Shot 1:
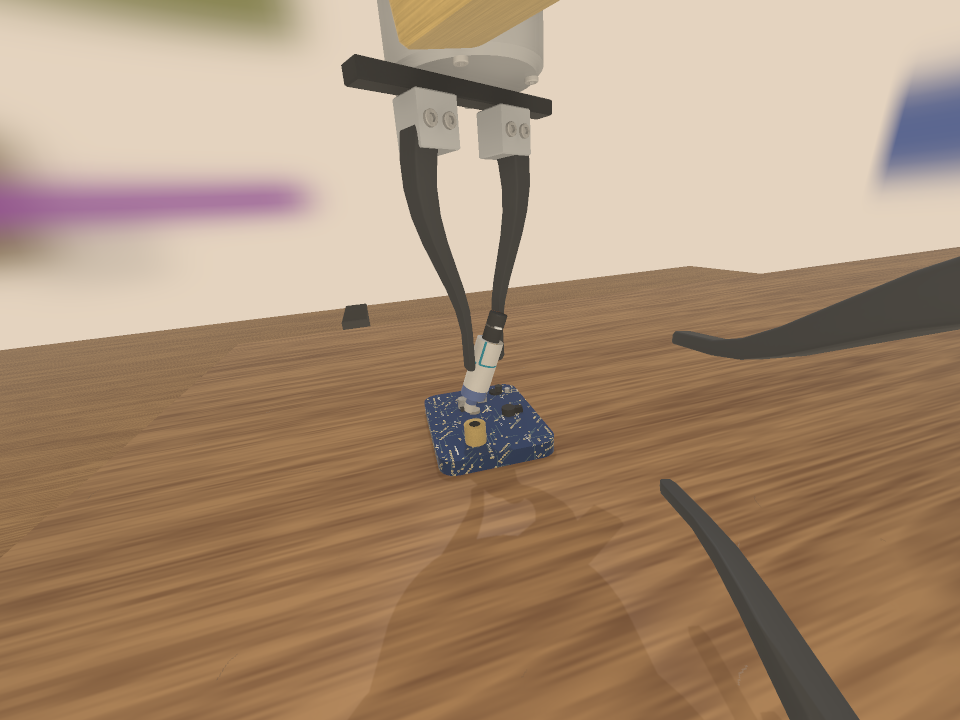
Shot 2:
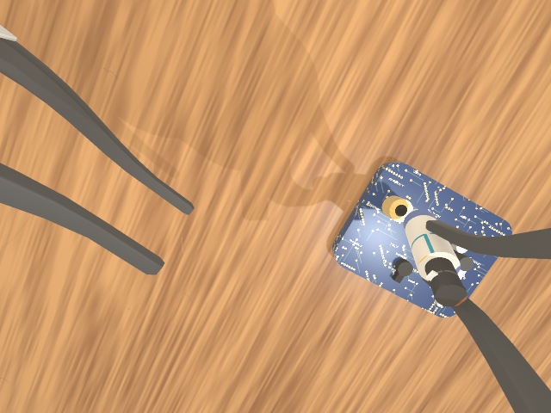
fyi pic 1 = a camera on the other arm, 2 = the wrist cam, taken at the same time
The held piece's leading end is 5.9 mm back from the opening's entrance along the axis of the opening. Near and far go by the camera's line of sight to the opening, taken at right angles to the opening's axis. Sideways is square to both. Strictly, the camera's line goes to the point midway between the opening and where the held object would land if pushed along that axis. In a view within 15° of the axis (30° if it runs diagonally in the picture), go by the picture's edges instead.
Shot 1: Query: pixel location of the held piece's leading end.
(468, 410)
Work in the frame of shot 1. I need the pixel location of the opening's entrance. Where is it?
(474, 423)
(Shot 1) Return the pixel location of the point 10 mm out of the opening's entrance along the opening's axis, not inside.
(473, 405)
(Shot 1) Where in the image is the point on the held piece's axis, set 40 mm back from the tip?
(492, 334)
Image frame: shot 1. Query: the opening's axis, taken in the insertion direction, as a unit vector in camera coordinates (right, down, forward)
[0.07, 0.94, 0.34]
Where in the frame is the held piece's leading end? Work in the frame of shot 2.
(415, 213)
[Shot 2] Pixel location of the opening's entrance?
(401, 210)
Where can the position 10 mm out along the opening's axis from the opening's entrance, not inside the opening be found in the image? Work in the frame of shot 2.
(411, 215)
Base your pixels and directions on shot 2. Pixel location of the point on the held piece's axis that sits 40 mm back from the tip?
(441, 273)
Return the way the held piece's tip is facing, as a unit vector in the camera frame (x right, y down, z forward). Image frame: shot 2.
[0.21, -0.45, 0.87]
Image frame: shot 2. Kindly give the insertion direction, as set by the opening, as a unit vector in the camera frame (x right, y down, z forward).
[0.00, -0.20, 0.98]
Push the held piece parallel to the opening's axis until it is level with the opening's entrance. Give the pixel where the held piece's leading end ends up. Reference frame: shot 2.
(409, 210)
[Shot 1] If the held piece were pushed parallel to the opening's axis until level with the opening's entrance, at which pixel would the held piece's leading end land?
(469, 421)
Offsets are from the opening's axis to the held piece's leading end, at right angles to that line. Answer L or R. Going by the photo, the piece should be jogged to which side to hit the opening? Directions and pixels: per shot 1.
R
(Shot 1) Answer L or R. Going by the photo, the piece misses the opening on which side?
L
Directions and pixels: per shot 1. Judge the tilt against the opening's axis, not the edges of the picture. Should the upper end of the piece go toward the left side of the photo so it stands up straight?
Yes
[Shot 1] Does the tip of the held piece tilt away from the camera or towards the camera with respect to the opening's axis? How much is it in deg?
Towards, 1°
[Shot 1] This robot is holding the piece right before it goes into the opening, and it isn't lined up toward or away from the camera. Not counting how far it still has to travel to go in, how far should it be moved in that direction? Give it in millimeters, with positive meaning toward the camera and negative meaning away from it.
+2.7 mm
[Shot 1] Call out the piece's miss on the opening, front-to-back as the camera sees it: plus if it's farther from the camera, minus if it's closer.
+2.7 mm
